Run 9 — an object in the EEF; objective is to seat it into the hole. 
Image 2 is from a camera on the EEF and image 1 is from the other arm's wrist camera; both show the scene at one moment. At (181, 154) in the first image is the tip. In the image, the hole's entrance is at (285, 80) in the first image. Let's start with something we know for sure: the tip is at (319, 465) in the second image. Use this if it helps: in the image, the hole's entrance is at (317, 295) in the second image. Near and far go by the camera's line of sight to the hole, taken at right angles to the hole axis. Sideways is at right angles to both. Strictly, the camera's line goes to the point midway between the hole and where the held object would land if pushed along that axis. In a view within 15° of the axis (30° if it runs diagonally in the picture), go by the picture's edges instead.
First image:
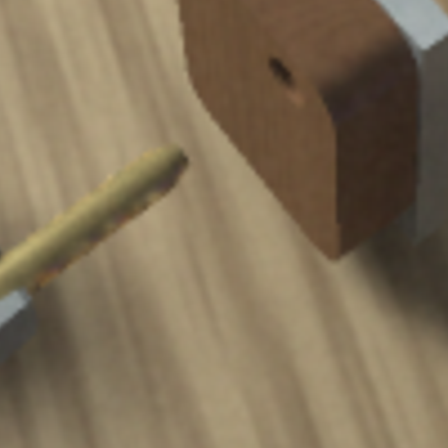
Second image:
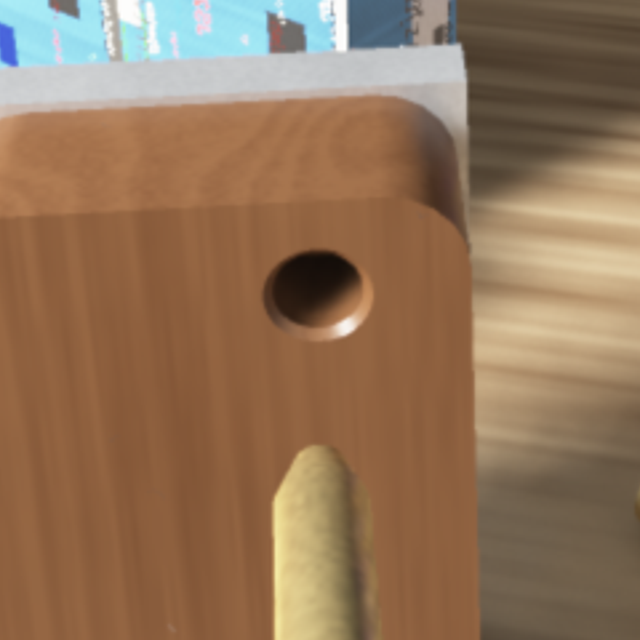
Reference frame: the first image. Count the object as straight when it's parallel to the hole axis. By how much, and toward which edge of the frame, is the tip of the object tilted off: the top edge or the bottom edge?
2° toward the top edge
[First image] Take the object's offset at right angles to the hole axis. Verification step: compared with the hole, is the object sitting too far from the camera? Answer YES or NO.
YES
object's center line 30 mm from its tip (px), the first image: (34, 263)
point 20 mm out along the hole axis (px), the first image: (191, 144)
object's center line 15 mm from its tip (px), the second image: (327, 600)
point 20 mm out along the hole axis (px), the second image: (318, 438)
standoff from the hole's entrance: 22.1 mm
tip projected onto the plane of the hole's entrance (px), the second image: (319, 304)
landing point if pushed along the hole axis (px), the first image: (285, 83)
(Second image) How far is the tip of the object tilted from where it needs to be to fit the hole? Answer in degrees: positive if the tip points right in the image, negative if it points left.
-2°
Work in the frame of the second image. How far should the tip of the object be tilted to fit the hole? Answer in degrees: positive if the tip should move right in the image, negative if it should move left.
+2°
